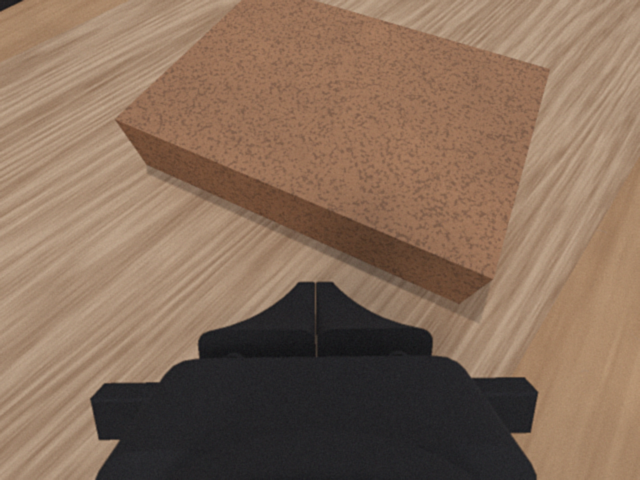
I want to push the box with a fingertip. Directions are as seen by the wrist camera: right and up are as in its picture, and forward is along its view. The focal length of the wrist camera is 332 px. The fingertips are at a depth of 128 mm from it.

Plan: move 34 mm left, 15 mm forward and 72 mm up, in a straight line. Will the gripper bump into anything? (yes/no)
yes

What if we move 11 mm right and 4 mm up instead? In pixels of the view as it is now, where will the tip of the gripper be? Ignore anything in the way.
(344, 290)
